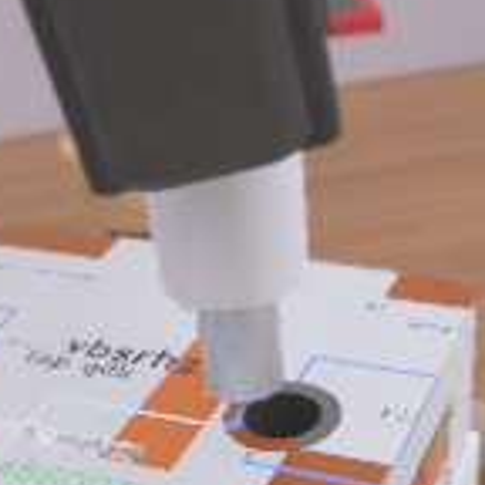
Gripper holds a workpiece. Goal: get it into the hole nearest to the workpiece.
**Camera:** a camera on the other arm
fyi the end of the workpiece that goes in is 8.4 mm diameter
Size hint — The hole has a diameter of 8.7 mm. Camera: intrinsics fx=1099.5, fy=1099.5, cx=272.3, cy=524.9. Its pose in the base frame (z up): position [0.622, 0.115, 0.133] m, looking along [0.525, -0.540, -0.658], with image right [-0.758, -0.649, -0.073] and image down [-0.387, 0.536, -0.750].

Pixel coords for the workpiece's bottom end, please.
(246, 389)
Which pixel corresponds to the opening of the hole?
(282, 415)
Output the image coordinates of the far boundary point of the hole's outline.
(279, 392)
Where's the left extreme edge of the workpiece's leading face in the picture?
(218, 392)
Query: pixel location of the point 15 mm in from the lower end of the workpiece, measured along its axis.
(232, 262)
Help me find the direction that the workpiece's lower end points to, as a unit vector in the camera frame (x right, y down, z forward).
[0.07, 0.75, 0.66]
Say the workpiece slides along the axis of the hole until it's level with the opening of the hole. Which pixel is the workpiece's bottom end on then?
(248, 415)
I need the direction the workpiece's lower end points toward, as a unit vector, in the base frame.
[0.00, 0.00, -1.00]
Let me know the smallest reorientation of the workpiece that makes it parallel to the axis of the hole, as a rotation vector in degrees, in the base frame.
[0, 0, 0]
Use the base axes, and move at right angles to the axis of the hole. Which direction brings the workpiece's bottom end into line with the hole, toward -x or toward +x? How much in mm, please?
3 mm -x
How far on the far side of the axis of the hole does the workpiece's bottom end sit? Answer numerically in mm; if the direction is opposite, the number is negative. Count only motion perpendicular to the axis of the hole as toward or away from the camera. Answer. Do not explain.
1
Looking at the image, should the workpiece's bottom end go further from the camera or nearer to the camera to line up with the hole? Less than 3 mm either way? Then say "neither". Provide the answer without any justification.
neither
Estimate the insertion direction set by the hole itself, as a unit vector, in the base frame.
[0.00, 0.00, -1.00]
